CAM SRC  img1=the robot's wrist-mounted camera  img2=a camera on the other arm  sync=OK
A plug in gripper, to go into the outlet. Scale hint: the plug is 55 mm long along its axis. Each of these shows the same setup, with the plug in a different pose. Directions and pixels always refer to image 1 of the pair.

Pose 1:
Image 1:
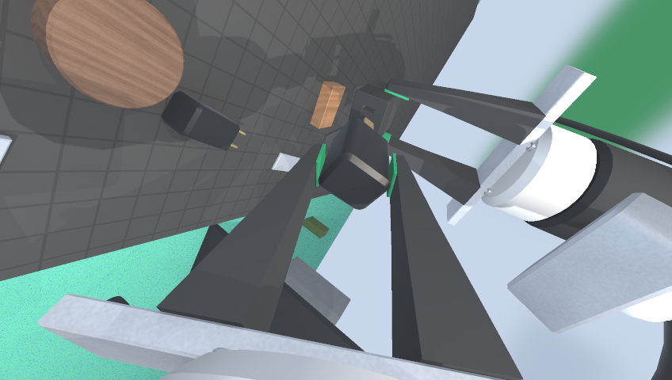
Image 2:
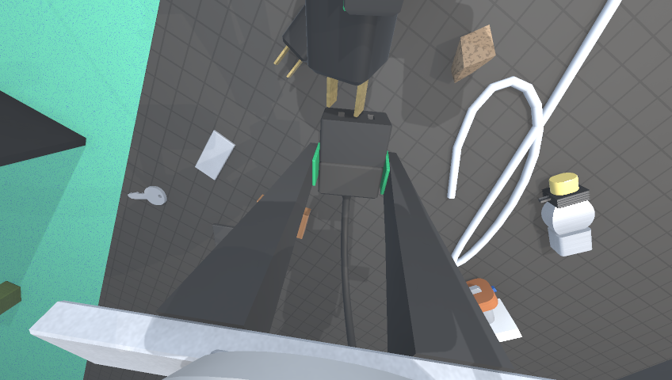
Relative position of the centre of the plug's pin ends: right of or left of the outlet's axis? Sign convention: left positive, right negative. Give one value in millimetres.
0.8

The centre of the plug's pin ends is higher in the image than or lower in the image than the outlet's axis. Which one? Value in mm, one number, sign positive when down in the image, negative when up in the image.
5.0

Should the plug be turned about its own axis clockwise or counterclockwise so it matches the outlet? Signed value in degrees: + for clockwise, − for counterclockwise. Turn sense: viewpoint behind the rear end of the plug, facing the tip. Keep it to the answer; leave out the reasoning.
-24

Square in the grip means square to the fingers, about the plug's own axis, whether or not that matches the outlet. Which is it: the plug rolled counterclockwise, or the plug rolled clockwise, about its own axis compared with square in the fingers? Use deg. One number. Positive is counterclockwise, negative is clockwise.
-32
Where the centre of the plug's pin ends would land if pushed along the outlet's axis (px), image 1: (363,127)
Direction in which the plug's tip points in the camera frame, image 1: [0.15, -0.63, 0.76]

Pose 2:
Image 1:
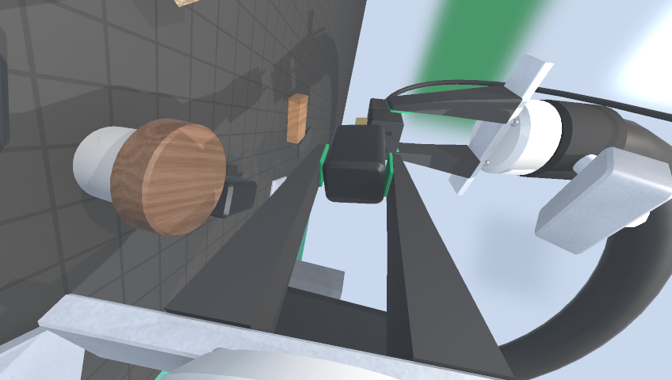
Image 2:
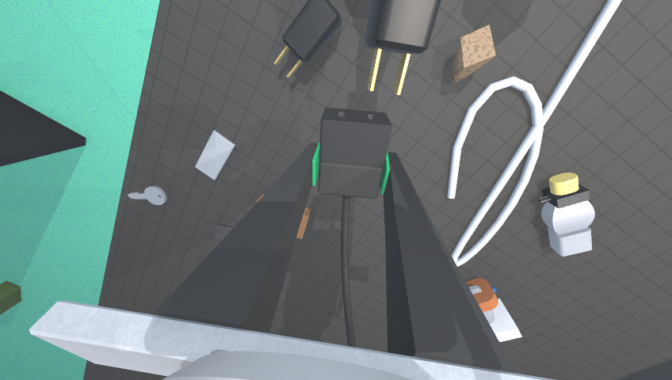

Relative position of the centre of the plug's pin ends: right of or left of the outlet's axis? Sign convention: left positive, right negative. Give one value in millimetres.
12.7

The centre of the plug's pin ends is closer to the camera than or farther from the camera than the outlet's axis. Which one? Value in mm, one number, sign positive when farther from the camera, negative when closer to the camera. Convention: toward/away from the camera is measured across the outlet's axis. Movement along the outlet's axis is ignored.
-14.9

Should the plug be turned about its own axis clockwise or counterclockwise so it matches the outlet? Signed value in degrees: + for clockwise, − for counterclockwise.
8

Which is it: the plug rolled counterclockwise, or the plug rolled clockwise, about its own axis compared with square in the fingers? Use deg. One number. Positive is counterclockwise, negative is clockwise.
8
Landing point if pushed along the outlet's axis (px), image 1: (362,122)
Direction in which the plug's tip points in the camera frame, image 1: [0.15, -0.63, 0.76]
